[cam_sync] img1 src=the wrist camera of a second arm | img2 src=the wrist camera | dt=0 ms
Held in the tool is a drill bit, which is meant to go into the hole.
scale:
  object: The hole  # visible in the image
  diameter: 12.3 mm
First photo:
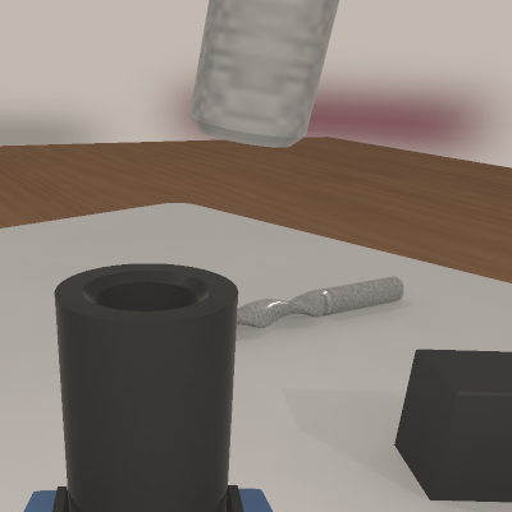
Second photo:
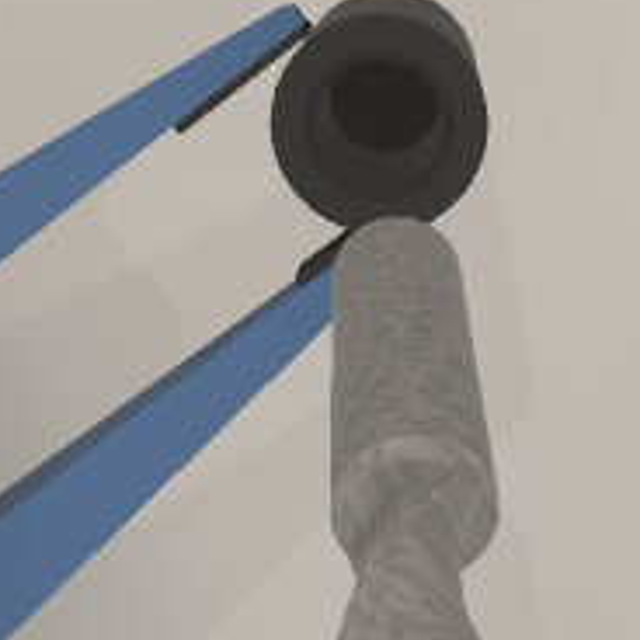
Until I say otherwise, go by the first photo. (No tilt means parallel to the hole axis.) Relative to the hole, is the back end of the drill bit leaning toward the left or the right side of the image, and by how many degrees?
Toward the right side, 9 degrees
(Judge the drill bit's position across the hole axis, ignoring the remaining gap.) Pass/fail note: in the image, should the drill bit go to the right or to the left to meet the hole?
To the left
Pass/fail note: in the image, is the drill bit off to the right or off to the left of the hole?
Off to the right
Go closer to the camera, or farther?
Farther.
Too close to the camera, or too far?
Too close.
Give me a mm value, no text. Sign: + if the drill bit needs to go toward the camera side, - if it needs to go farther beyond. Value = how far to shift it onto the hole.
-4.1
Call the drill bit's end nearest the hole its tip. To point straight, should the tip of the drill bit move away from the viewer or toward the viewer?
toward
